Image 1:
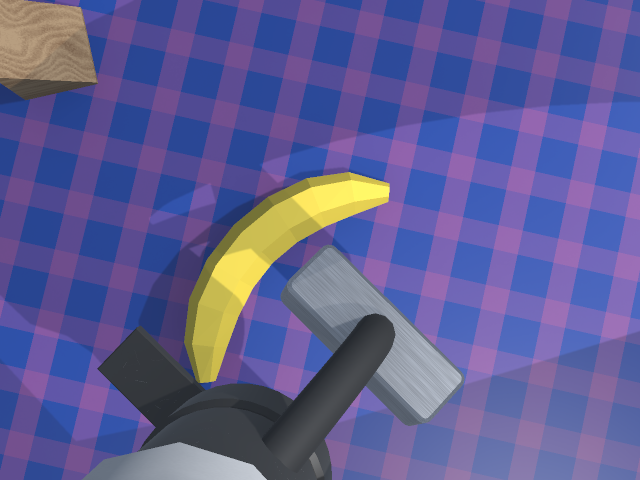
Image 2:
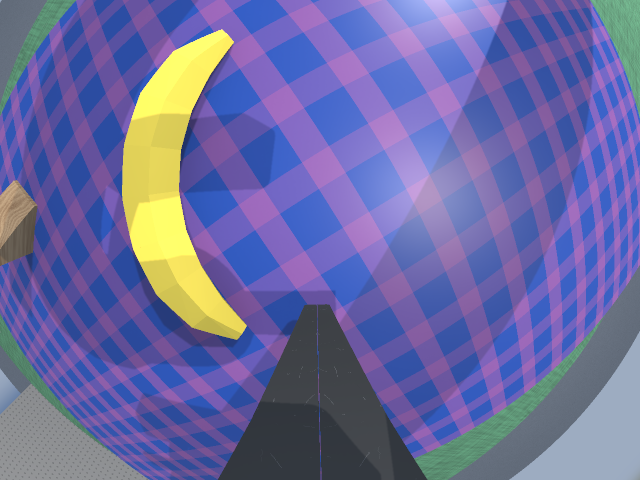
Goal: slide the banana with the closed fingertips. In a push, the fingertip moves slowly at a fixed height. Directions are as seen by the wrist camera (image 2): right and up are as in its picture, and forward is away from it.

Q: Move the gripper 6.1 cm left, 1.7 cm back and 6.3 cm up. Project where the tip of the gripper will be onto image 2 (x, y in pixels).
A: (159, 147)

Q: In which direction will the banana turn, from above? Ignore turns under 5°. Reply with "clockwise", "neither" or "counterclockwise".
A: counterclockwise
